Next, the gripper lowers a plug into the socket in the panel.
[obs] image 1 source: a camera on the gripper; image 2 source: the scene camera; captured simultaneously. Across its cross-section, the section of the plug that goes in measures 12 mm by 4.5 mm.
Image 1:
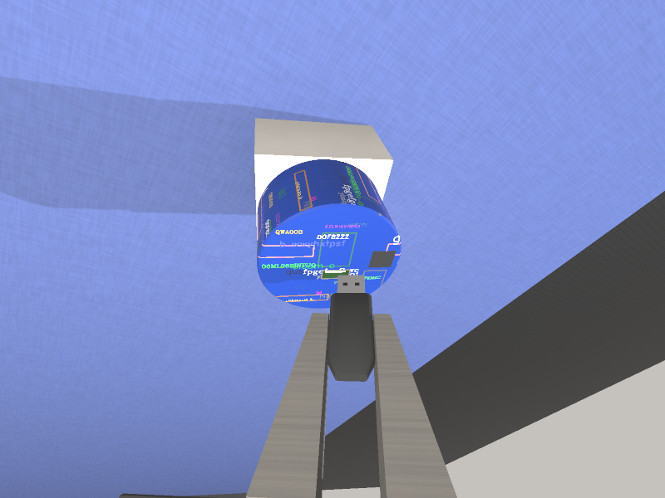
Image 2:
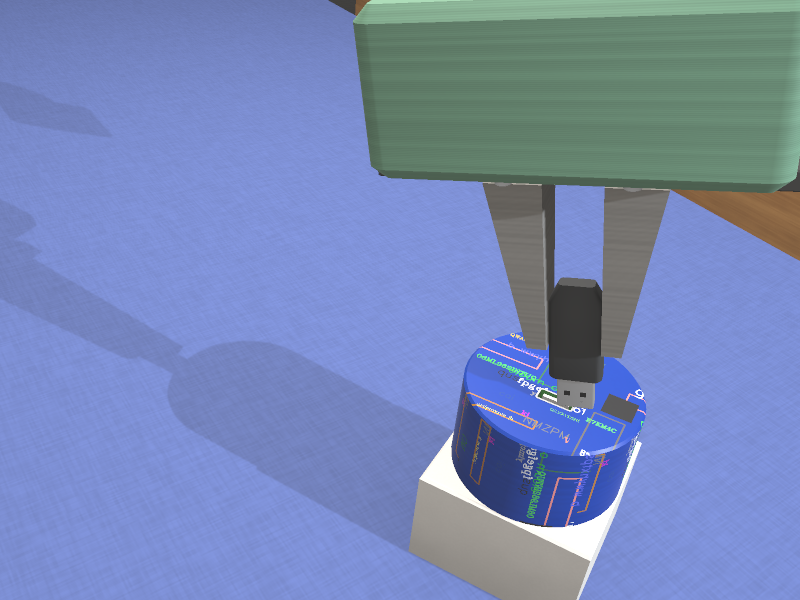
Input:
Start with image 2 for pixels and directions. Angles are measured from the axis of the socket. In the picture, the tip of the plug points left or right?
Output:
right

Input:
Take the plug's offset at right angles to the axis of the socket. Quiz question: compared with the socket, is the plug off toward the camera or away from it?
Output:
Toward it

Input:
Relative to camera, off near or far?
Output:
Near

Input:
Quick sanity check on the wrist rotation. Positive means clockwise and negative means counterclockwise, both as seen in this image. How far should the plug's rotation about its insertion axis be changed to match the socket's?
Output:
10°

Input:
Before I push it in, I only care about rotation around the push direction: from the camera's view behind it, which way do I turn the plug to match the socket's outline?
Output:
Clockwise

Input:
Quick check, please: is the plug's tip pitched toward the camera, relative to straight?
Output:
Yes

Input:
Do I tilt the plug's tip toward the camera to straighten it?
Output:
No.

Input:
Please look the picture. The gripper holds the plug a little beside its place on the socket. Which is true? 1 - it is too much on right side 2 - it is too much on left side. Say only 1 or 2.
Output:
1
